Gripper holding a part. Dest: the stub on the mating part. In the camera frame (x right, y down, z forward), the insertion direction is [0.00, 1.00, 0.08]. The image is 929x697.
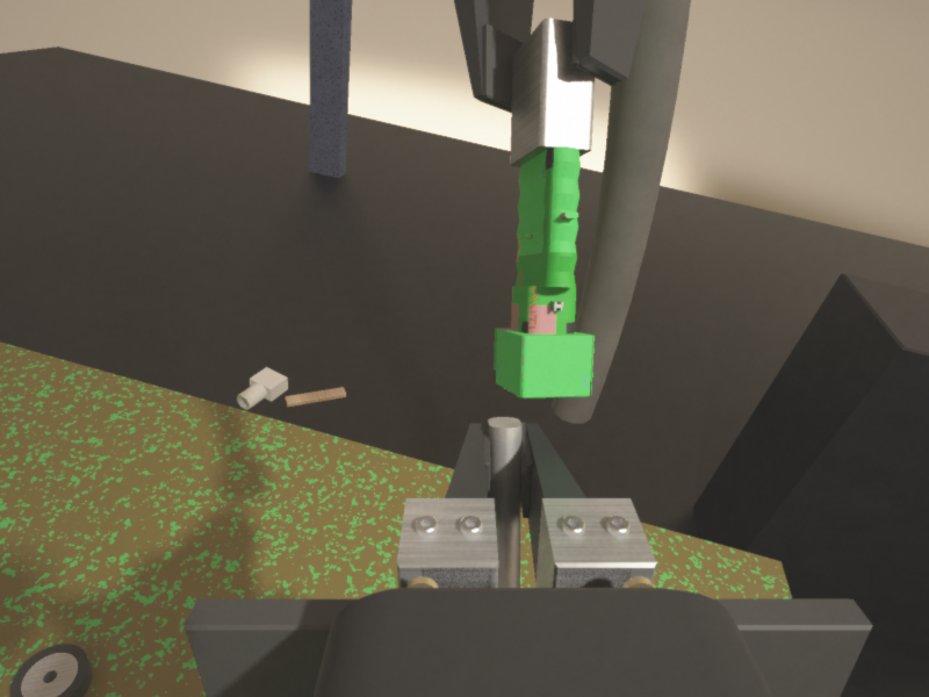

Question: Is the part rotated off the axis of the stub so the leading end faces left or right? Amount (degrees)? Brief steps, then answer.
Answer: Leading end at (539, 388)
50 mm back along its center line: (546, 197)
If it were straight, that would be at (541, 198)
The difference has a component of 4.7 px right
At about 3.9 px/mm, that's 4.7 / 3.9 = 1.2 mm
Its rear end leans asin(1.2 / 50) = 1° that way, so its leading end points left
Answer: left, 1°
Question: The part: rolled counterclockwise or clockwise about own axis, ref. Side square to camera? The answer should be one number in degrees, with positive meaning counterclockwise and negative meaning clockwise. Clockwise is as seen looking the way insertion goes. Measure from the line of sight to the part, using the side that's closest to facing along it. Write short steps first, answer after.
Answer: Across its leading end, its midline runs from (505, 389) to (573, 387)
Square to the camera, that would run from (503, 386) to (576, 390)
So it's rolled about 22° counterclockwise
Answer: 22
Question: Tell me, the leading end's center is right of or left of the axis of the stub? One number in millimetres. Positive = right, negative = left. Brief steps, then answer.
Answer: Leading end at (539, 388), stub at (504, 422)
Gap along the axis ≈ 7.8 mm
Pushed straight on, it lands at (539, 417)
Its miss has a component of 34.6 px right
Scale that way ≈ 3.82 px/mm
Offset = 34.6 / 3.82 = 9.1 mm
Answer: 9.1
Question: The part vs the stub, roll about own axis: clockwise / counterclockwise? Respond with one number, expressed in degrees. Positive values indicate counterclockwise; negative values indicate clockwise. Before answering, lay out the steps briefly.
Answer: Across its leading end, its midline runs from (505, 389) to (573, 387)
Matched to the stub, that would run from (503, 387) to (575, 389)
So it's rolled about 14° counterclockwise
Answer: 14
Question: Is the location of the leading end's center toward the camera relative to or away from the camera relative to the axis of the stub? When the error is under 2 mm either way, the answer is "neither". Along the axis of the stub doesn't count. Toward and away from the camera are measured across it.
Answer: away
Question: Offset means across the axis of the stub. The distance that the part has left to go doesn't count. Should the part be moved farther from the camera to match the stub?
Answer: No
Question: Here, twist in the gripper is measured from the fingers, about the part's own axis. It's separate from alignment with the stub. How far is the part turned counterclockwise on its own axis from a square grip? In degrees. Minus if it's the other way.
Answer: -32
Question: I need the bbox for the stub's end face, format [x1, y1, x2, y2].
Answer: [488, 417, 521, 427]
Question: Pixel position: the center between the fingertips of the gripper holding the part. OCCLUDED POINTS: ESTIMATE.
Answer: (547, 91)
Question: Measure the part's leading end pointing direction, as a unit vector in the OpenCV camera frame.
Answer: [-0.02, 0.99, 0.11]
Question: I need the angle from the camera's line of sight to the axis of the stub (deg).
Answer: 78°
